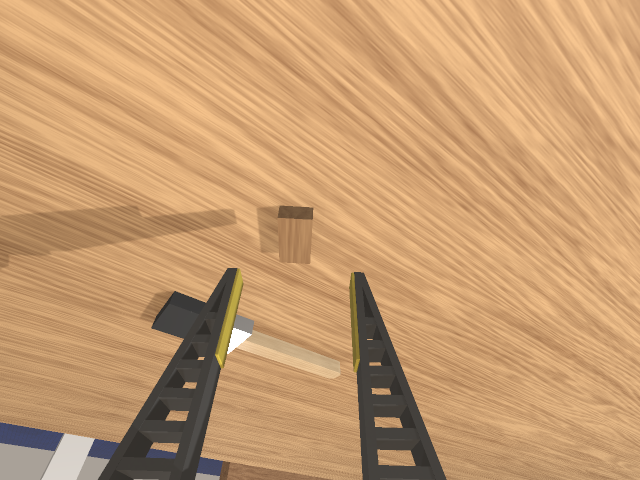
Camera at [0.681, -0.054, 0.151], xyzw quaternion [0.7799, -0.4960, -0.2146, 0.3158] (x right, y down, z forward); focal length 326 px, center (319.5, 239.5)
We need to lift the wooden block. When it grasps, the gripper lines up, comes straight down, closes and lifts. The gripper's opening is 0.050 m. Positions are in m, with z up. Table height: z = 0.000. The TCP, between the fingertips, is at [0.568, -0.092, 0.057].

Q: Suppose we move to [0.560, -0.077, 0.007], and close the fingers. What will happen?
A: A finger catches its edge, and pushes it aside.

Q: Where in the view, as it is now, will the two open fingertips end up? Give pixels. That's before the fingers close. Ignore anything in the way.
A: [230, 208] and [317, 211]

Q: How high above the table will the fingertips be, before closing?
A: 0.007 m
